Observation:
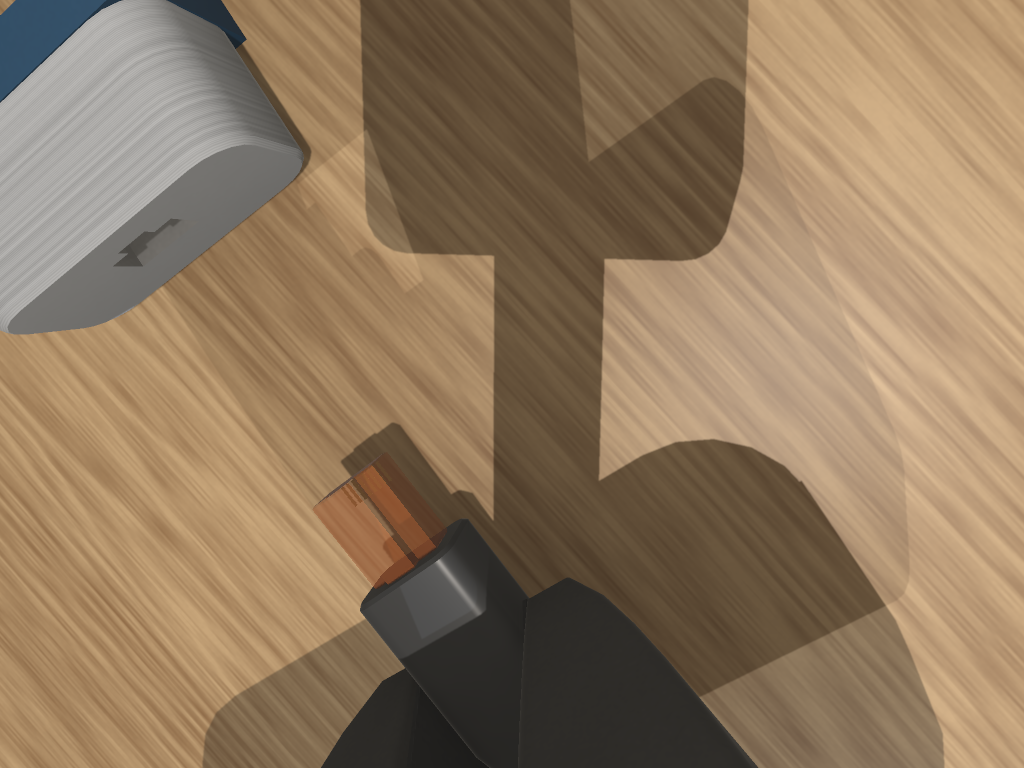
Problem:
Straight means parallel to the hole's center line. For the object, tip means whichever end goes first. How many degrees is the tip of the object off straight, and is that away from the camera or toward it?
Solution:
2.4°, toward the camera

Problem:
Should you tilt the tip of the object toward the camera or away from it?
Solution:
away

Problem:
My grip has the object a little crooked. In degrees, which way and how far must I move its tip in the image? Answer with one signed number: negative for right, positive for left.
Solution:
-4.7°

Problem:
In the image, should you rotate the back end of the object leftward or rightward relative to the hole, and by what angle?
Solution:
Leftward, 4.7°

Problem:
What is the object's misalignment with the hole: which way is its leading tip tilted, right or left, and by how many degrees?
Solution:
Left, 4.7 degrees

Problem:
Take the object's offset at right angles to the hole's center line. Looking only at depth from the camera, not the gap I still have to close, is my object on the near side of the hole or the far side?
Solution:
It's on the near side.

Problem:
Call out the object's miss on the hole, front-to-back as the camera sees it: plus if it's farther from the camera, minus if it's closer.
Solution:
-3.3 mm

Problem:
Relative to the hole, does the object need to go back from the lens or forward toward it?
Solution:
Back from the lens, 3.3 mm.

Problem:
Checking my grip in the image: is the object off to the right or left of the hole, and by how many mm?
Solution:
Right, 4.5 mm
